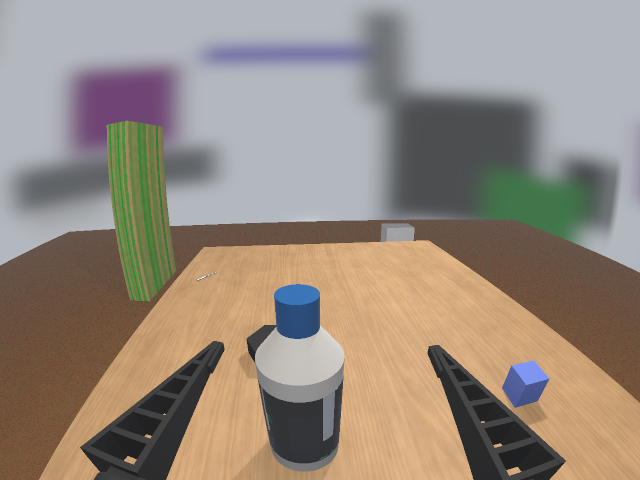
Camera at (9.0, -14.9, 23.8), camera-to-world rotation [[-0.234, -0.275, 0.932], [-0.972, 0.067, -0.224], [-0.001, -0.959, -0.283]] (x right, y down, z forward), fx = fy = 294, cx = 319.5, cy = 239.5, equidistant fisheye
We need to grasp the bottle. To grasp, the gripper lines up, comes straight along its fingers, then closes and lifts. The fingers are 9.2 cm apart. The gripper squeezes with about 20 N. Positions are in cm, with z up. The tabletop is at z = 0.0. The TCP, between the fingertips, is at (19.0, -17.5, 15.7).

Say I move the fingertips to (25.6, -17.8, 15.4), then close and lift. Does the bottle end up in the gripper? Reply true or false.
true

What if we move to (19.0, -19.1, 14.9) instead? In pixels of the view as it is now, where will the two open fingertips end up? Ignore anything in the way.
(260, 357) and (451, 355)

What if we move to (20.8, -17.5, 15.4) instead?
(226, 330) and (407, 335)
